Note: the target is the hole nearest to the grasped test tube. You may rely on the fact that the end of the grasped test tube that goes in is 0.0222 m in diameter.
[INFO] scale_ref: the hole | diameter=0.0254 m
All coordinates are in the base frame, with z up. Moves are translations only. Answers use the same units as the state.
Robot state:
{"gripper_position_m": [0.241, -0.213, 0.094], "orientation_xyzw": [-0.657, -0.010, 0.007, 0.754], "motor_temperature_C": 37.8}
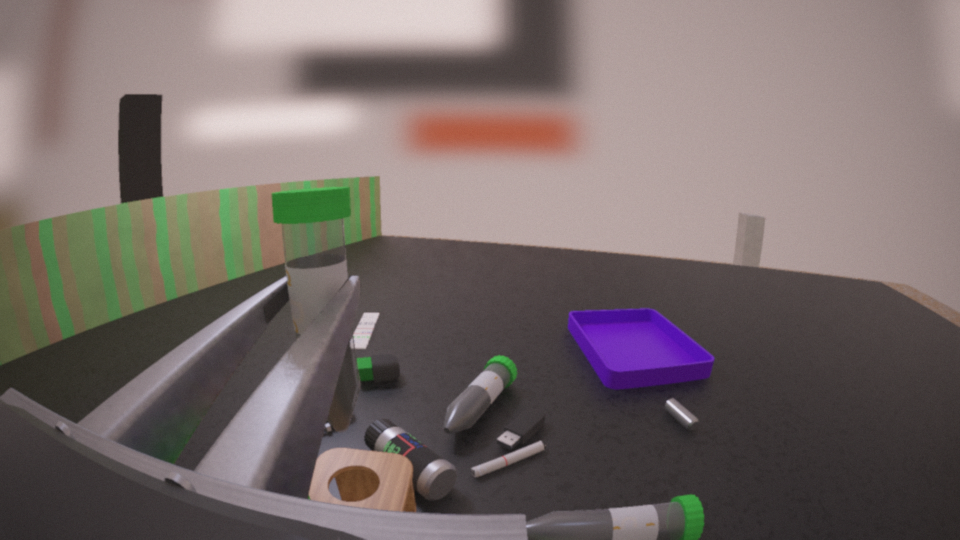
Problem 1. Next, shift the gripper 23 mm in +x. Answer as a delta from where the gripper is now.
[0.023, 0.000, 0.000]
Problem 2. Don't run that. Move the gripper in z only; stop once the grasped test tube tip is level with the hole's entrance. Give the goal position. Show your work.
Now at [0.241, -0.213, 0.094]
Move by [0.000, 0.000, -0.034]
x: 0.241 + 0.000 = 0.241
y: -0.213 + 0.000 = -0.213
z: 0.094 - 0.034 = 0.060
So: [0.241, -0.213, 0.060]
